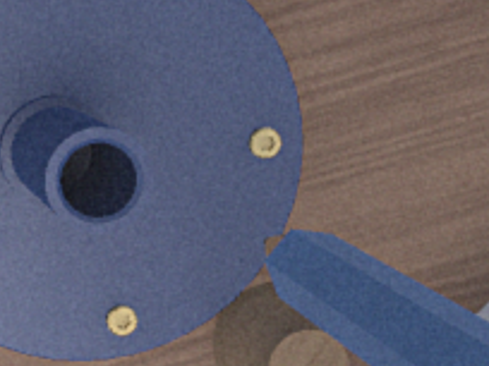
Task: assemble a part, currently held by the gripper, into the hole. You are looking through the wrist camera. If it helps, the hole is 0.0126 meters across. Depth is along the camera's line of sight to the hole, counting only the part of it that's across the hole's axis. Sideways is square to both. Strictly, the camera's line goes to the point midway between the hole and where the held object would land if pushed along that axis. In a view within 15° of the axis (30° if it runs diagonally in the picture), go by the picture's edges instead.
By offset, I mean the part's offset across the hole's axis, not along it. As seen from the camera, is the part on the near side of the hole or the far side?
far
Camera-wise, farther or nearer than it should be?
Farther
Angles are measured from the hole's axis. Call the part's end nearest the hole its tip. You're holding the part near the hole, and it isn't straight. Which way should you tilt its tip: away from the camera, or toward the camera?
away
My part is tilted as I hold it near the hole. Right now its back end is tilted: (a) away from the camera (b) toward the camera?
a
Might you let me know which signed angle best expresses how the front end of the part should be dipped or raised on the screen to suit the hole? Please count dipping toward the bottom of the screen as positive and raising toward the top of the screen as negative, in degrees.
+2°
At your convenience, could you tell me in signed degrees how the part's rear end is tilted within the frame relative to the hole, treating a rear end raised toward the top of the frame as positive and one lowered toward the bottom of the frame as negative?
-2°
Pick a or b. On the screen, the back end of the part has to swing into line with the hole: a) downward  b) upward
b
